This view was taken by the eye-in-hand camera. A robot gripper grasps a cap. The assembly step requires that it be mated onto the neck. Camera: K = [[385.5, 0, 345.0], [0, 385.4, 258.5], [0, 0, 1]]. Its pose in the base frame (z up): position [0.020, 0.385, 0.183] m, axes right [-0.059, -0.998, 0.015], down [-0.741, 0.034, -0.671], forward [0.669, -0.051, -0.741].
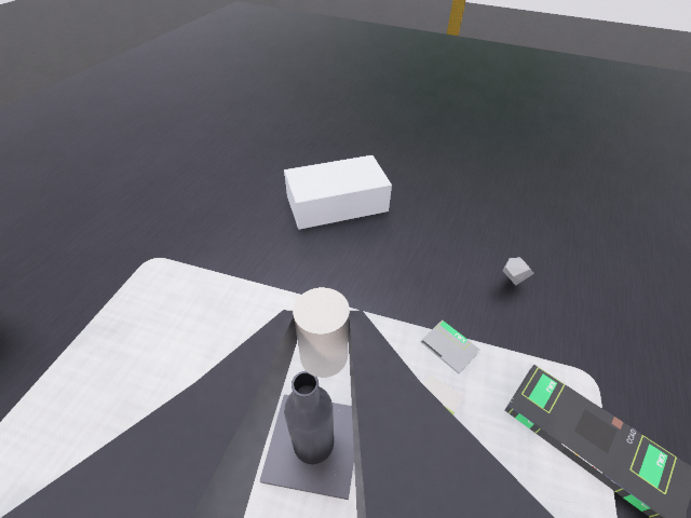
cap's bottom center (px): (324, 355)
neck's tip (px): (305, 383)
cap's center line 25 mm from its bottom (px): (321, 316)
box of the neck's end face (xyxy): [291, 370, 318, 396]
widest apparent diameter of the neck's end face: 28 px
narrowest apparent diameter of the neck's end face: 26 px
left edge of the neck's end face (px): (291, 385)
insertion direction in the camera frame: [-0.01, 0.67, 0.74]
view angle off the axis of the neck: 25 deg
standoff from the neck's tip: 2.33 cm
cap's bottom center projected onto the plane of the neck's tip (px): (325, 382)
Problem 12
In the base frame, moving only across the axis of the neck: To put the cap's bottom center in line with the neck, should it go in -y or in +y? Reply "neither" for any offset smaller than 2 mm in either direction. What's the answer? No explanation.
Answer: +y
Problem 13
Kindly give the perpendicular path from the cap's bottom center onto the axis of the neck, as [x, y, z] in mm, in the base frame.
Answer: [0.2, 8.5, 0.0]
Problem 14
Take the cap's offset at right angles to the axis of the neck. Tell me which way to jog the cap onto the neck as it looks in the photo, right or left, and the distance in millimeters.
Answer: Left, 8.4 millimeters
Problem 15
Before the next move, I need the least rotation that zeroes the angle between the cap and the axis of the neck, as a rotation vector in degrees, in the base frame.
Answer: [0, -1, 0]
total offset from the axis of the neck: 0.85 cm
